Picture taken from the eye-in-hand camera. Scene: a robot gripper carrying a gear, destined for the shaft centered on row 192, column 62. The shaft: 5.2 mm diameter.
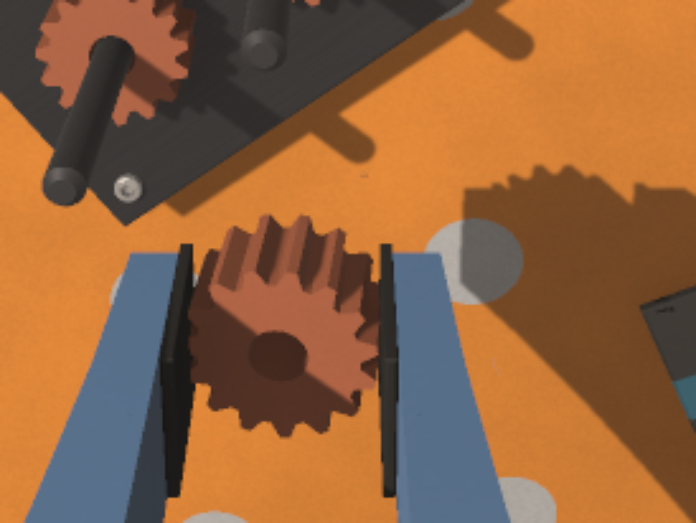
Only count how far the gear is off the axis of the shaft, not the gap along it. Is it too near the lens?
No

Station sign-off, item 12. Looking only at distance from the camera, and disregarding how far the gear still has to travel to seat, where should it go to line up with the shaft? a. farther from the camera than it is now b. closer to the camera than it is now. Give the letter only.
b

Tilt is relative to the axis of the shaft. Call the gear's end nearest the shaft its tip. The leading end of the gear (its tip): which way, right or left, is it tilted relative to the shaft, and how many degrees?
Right, 5.7°

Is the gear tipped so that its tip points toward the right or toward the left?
Its tip points toward the right.

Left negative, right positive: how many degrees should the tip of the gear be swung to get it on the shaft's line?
-5.7°

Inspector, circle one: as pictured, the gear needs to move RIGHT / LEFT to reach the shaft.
Left

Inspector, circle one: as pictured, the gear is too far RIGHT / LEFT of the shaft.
Right

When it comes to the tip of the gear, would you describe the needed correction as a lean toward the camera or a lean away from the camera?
Away

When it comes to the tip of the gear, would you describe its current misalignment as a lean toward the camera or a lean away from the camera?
Toward

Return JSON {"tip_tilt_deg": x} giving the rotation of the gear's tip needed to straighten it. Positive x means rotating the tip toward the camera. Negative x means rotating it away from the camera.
{"tip_tilt_deg": -2.1}
